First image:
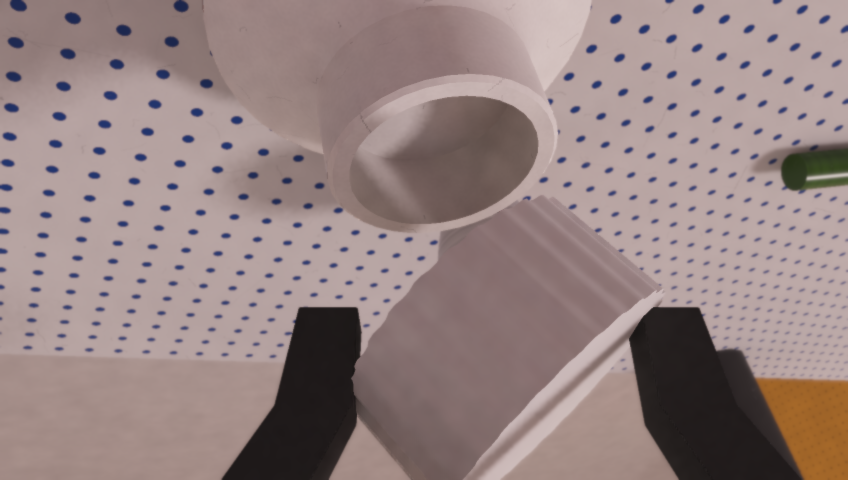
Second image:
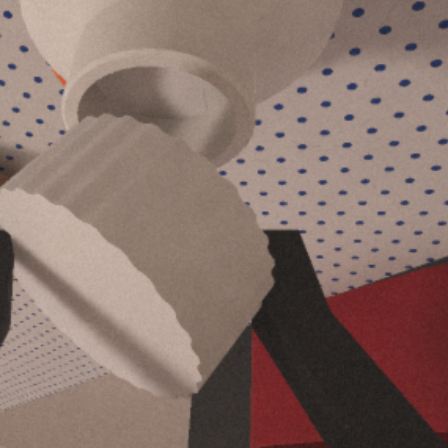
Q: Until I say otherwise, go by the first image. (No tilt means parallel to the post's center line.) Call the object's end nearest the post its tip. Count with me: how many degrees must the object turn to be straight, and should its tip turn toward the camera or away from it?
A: 8 degrees, away from the camera.

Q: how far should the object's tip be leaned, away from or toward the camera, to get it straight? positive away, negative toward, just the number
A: +8°

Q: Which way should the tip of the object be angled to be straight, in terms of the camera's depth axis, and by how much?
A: Away from the camera, 8°

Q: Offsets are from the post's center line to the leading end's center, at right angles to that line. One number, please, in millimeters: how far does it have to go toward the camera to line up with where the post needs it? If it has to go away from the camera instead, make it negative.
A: +4 mm

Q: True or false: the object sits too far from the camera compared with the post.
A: True

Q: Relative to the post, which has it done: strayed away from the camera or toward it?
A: away

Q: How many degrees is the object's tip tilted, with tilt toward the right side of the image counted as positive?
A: -30°

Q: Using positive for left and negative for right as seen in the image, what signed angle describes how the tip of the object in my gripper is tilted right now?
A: 30°

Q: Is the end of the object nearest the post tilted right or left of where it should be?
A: left

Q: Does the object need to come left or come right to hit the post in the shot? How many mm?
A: Right, 4 mm

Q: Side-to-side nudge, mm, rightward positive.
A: 4 mm
